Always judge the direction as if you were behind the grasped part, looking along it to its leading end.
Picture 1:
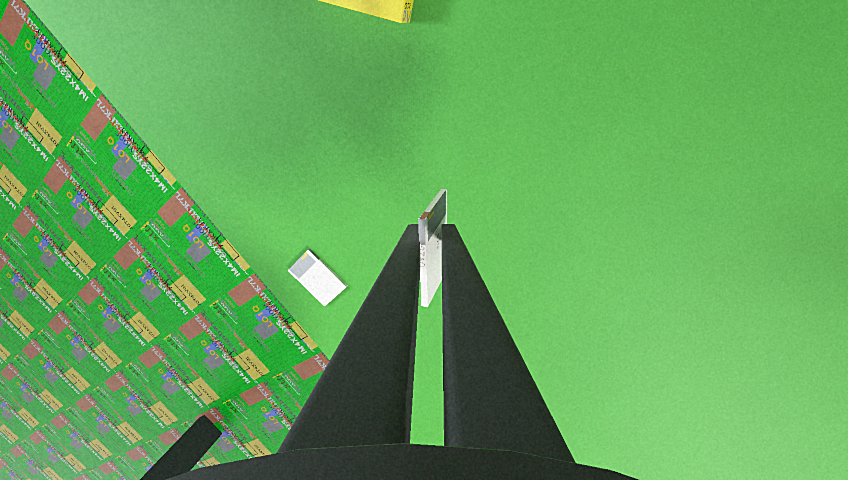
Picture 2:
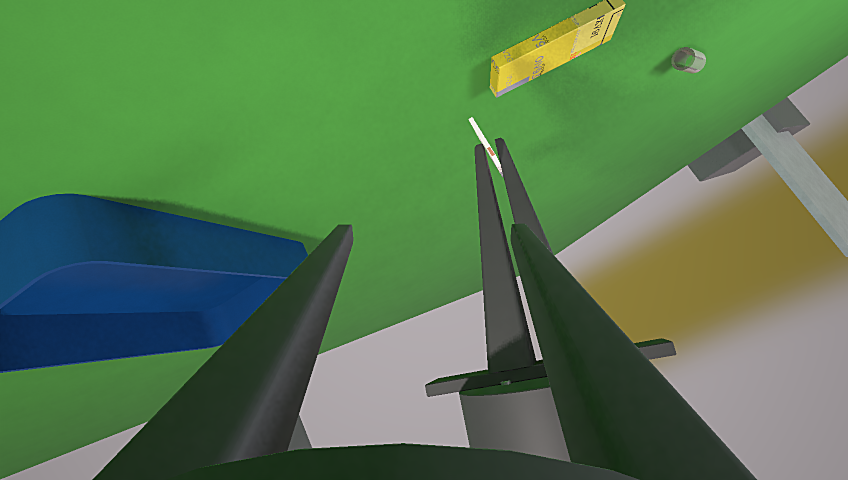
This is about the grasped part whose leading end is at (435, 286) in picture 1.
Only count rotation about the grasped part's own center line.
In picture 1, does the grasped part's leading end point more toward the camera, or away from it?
Away
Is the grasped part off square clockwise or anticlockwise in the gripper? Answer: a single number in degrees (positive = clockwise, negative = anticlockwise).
17
